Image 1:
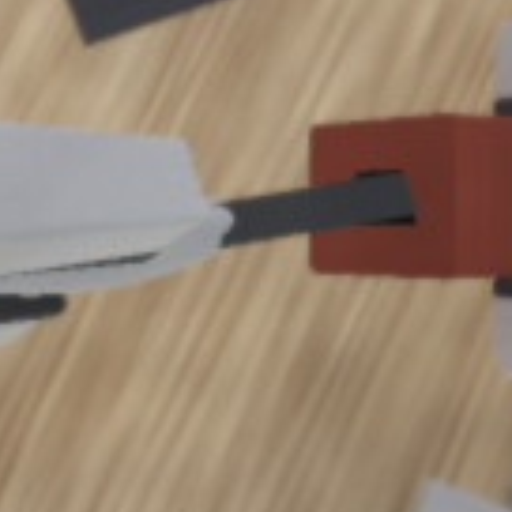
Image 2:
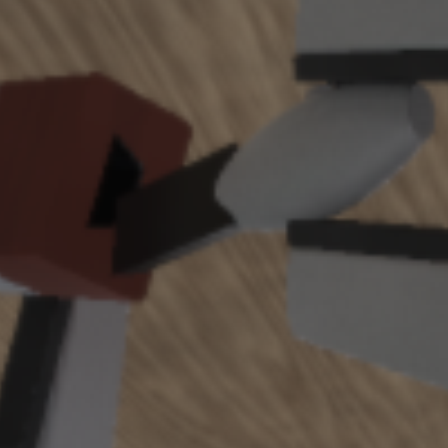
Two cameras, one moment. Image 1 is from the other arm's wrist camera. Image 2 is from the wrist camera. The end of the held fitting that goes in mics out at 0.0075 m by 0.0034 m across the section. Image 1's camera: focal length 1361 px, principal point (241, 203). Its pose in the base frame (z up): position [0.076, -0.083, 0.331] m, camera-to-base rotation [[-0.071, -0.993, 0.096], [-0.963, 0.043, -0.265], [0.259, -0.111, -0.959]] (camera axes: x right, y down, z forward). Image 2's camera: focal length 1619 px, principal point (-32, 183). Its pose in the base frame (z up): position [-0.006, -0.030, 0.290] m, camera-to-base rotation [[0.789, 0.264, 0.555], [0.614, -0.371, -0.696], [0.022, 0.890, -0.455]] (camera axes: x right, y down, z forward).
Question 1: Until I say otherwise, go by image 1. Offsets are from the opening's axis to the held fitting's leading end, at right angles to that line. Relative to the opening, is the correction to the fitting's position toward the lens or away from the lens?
Away from the lens
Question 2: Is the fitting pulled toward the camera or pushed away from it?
pulled
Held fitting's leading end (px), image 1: (392, 194)
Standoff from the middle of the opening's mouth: 3.3 mm
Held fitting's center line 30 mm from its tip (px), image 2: (368, 135)
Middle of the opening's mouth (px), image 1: (377, 197)
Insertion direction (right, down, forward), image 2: [-0.58, 0.01, 0.82]
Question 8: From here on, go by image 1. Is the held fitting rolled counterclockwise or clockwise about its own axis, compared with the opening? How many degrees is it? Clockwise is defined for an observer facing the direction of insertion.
Counterclockwise, 3°
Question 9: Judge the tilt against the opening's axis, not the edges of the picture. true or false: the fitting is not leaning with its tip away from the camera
true
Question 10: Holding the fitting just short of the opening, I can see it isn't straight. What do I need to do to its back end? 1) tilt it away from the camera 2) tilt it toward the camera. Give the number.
2
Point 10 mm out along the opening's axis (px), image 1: (285, 197)
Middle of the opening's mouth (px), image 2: (118, 188)
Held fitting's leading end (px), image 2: (128, 243)
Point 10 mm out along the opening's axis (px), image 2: (194, 187)
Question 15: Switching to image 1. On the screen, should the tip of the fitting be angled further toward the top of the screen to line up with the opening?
No
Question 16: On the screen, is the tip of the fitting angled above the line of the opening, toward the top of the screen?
Yes
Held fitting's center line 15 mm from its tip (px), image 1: (219, 224)
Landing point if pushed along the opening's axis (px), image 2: (104, 242)
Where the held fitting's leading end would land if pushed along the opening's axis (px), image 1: (421, 194)
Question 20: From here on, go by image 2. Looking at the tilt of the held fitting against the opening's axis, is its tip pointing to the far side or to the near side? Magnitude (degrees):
Far side, 3°
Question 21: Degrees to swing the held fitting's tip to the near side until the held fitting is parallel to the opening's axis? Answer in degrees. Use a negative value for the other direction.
+3
